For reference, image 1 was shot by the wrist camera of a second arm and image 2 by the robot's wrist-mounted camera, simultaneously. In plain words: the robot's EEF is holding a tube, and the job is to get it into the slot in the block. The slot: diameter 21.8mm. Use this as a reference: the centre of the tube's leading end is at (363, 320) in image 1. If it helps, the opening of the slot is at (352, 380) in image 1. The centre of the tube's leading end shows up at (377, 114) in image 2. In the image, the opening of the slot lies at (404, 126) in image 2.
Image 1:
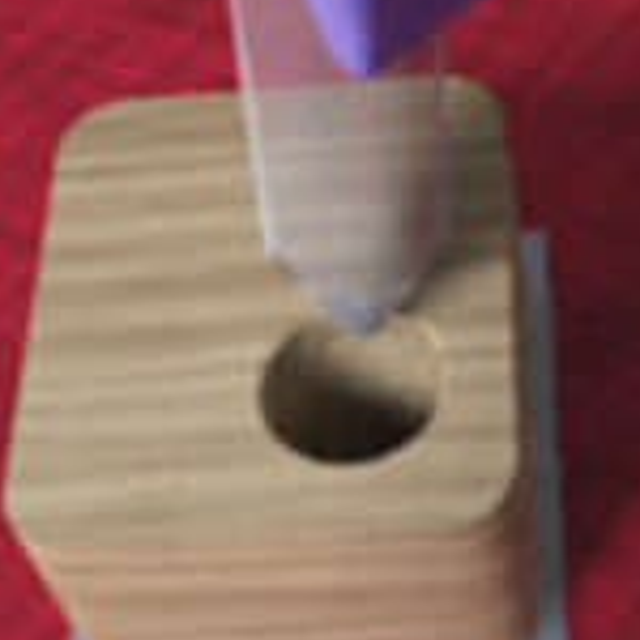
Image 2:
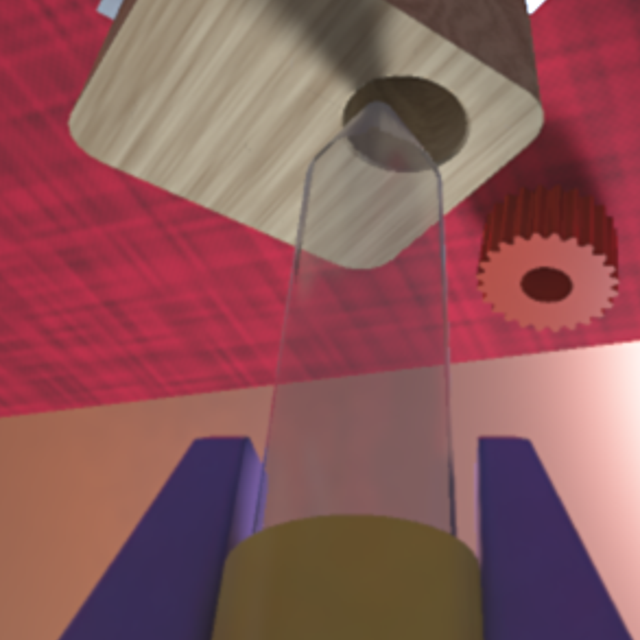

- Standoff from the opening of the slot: 2.7 mm

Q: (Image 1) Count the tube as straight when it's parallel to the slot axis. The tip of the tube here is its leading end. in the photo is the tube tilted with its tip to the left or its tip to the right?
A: left

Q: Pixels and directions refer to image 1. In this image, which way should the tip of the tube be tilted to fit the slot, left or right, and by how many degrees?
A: Right, 5.8 degrees
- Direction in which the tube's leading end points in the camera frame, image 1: [0.02, 0.67, 0.75]
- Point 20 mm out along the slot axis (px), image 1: (325, 283)
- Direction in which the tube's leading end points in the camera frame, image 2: [-0.03, -0.68, 0.74]

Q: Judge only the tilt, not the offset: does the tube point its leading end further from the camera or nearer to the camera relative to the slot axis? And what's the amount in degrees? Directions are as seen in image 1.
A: Nearer, 1.2°
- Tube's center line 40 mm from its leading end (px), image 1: (344, 88)
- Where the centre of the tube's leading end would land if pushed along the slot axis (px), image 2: (378, 103)
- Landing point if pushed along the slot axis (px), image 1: (367, 332)
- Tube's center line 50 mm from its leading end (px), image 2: (364, 360)

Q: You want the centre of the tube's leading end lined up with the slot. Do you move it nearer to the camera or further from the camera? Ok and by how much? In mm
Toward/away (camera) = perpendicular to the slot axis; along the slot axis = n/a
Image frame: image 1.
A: Nearer, 6.0 mm

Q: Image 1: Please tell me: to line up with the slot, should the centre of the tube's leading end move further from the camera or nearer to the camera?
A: Nearer
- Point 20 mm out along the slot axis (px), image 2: (401, 213)
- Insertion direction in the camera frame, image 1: [0.11, 0.63, 0.77]
